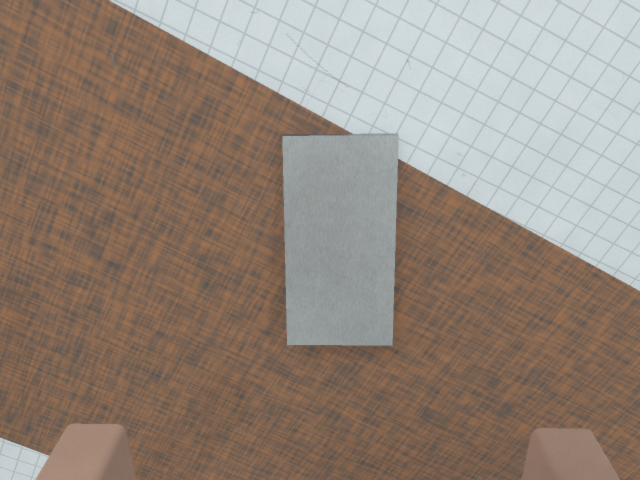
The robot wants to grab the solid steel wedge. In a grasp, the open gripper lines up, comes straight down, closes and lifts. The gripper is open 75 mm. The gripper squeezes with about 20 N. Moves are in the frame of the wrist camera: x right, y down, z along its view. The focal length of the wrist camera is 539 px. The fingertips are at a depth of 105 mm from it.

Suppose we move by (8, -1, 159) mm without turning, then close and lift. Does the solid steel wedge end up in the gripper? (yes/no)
yes

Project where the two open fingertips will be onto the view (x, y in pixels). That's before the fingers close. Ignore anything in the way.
(262, 328) and (415, 329)

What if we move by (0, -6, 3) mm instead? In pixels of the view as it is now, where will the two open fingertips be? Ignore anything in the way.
(140, 433) and (515, 437)

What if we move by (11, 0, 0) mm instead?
(193, 467) and (580, 472)
